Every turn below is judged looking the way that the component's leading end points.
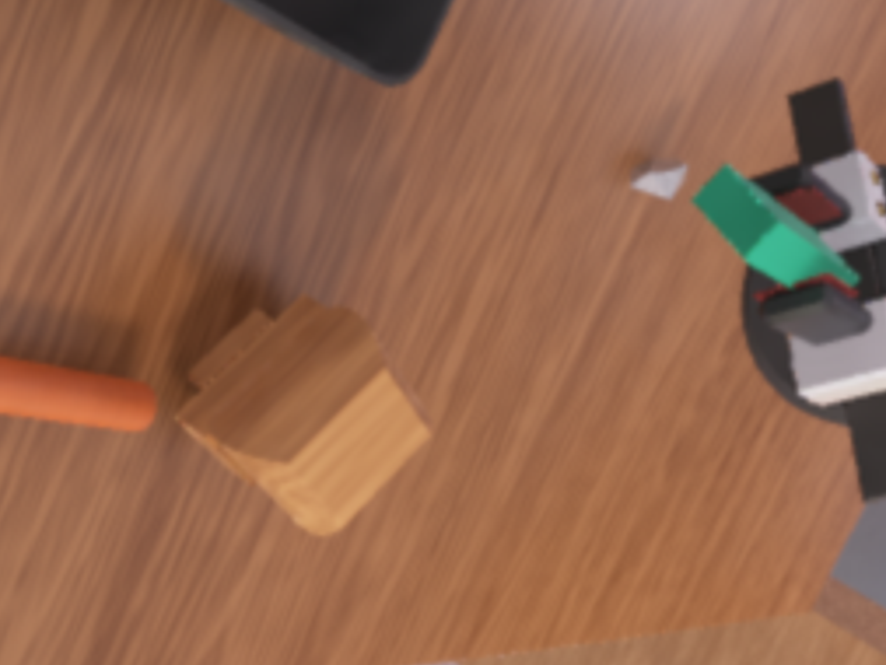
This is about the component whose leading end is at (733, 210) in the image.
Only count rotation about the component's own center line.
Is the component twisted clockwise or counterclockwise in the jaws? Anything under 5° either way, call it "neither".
Clockwise
